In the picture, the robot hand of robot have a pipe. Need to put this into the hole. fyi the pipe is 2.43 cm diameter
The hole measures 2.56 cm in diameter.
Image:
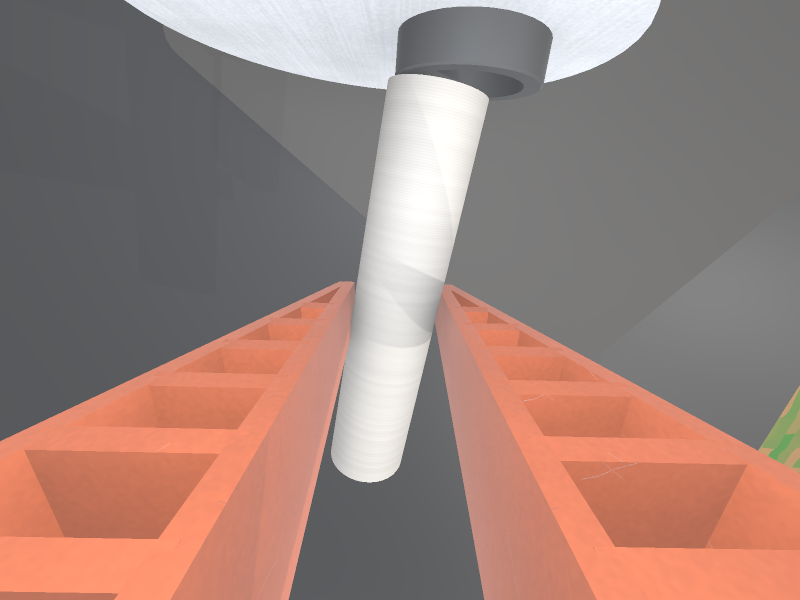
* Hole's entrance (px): (466, 85)
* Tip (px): (438, 92)
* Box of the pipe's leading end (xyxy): [388, 73, 488, 106]
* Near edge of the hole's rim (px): (471, 70)
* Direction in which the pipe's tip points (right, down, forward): [0.19, -0.92, -0.33]
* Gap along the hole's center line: 0.0014 m
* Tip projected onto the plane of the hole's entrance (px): (438, 85)
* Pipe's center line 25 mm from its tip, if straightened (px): (426, 200)

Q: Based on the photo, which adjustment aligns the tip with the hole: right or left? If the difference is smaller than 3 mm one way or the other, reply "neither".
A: Right

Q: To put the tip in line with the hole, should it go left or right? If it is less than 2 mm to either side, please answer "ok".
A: Right

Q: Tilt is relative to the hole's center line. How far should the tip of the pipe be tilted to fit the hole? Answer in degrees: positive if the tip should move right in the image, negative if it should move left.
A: -6°

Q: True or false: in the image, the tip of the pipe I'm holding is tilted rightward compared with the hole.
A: True
